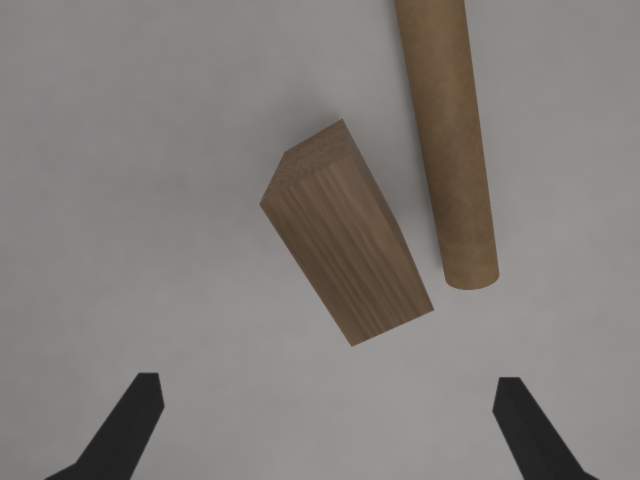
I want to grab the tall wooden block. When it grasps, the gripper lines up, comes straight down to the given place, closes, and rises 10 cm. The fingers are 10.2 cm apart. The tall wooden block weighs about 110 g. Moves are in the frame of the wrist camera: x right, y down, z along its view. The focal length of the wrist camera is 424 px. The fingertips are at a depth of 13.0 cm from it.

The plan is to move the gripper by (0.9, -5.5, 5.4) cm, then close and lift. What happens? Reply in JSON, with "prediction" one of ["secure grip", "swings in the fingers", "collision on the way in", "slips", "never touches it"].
{"prediction": "secure grip"}

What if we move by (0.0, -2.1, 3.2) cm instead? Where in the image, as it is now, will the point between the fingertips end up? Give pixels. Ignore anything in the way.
(325, 307)

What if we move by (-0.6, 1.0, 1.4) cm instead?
(307, 408)
